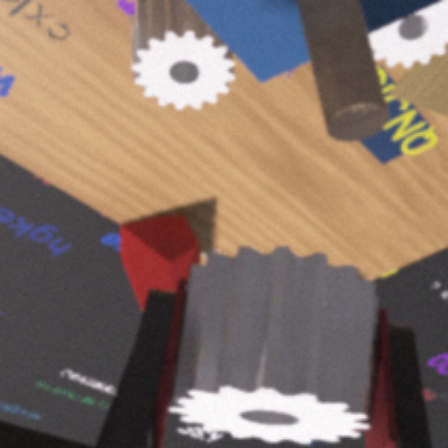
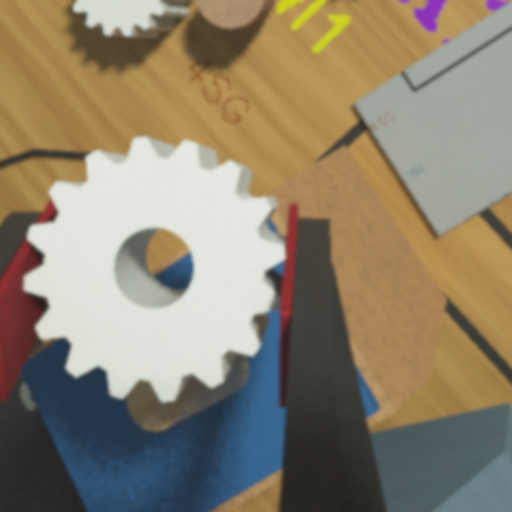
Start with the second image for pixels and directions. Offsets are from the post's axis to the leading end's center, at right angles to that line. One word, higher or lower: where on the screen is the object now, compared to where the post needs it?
higher
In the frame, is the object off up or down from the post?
up
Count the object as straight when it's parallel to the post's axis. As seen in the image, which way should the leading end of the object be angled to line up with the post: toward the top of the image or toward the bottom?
bottom
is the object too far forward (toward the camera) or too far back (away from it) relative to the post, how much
too far forward, 18.3 mm
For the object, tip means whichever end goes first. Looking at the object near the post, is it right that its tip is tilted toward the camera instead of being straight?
No
